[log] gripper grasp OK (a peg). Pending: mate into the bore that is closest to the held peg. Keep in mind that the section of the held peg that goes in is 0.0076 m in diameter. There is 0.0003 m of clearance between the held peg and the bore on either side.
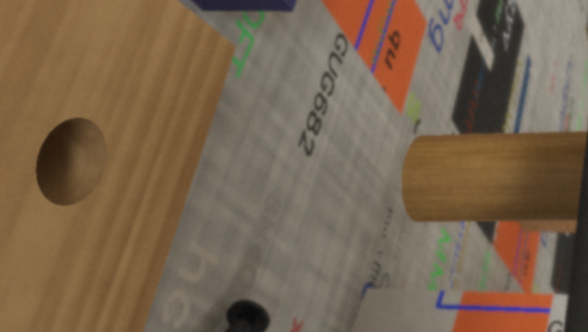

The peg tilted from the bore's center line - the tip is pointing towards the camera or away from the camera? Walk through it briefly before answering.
If it were straight, the peg would be seen about 69° from end-on
It's seen about 65° from end-on
Its tail end leans 69 - 65 = 4° towards the camera, so its tip points away from the camera
=> away

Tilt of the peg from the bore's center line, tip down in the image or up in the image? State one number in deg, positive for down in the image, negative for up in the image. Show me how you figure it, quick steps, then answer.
Tip at (421, 178)
10 mm back along its center line: (529, 176)
If it were straight, that would be at (530, 180)
The difference has a component of 4.4 px up in the image
At about 11.64 px/mm, that's 4.4 / 11.64 = 0.4 mm
Its tail end leans asin(0.4 / 10) = 2° that way, so its tip points down in the image
=> +2

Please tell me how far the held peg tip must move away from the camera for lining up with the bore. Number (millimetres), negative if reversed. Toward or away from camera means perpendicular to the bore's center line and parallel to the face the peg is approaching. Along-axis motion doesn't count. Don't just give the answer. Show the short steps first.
Tip at (421, 178), bore at (73, 161)
Gap along the axis ≈ 33.8 mm
Pushed straight in, it lands at (69, 170)
Its miss has a component of 2.5 px towards the camera
Scale that way ≈ 8.6 px/mm
Offset = 2.5 / 8.6 = 0.3 mm
=> +0.3

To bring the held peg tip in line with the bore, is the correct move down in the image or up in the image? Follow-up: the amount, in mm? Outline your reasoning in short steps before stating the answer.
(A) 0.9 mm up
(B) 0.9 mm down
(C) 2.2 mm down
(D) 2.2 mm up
Tip at (421, 178), bore at (73, 161)
Gap along the axis ≈ 33.8 mm
Pushed straight in, it lands at (69, 170)
Its miss has a component of 9.7 px down in the image
Scale that way ≈ 11.1 px/mm
Offset = 9.7 / 11.1 = 0.9 mm
=> A
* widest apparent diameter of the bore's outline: 90 px
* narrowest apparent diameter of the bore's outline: 67 px
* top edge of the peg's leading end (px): (423, 135)
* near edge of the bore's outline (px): (36, 160)
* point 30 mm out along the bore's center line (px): (382, 167)
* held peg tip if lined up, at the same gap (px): (423, 168)
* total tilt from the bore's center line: 4°
